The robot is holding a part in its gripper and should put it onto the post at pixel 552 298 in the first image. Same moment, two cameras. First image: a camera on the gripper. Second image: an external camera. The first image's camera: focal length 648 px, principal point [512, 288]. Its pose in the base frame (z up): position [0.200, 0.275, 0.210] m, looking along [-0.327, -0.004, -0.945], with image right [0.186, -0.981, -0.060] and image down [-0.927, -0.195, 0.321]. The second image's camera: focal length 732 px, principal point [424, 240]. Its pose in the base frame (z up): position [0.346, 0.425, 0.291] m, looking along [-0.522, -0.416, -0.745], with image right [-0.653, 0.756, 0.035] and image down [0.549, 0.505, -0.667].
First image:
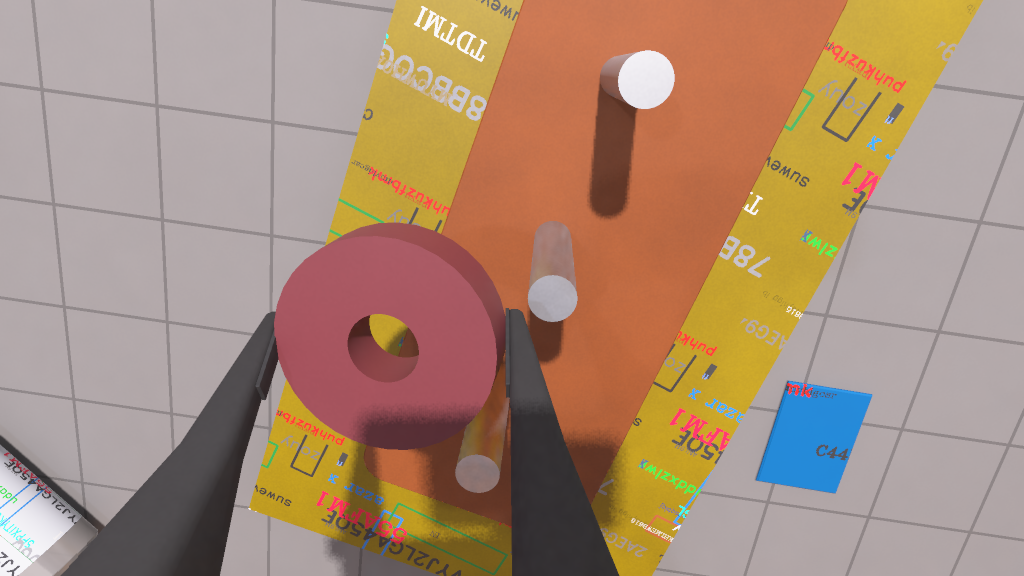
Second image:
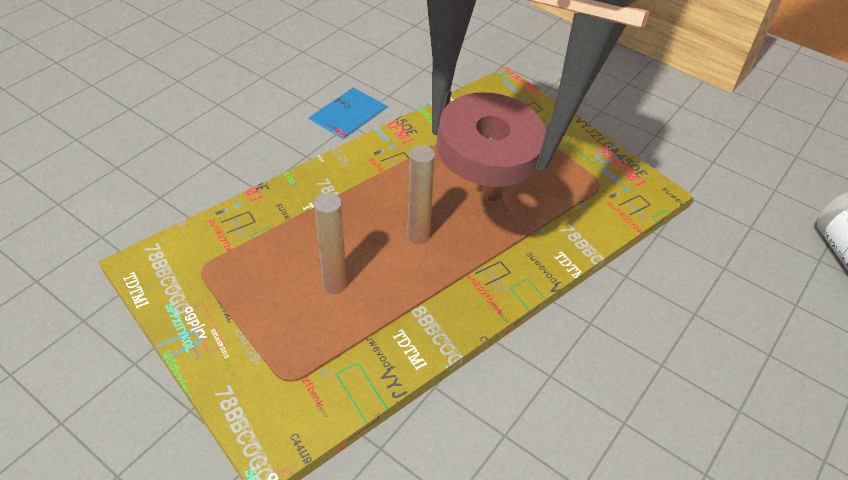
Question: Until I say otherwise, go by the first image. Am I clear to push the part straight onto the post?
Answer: No. Swing the part's tail end 5.3° right, pivoting on its leading end. Shift the part 30.2 mm right and 9.4 mm to the near side. Then slide it straight on.
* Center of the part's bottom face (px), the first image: [402, 326]
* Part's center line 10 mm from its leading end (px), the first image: [386, 344]
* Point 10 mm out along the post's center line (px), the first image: [552, 314]
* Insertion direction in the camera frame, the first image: [0.06, -0.32, 0.95]
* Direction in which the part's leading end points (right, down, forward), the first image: [0.15, -0.31, 0.94]
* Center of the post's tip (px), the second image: [422, 153]
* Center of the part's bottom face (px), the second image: [488, 148]
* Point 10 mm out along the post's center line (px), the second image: [422, 137]
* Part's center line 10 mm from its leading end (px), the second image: [492, 131]
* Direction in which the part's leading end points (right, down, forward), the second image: [-0.11, 0.62, 0.77]
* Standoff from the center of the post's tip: 17.6 mm
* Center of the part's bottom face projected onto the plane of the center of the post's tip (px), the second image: [484, 178]
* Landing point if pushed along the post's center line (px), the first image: [418, 298]
